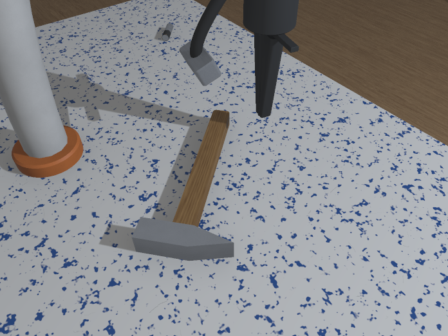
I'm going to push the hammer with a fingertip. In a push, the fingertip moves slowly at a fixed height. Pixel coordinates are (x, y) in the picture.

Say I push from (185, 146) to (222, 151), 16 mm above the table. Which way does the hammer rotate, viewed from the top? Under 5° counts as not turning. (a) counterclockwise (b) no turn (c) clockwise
c
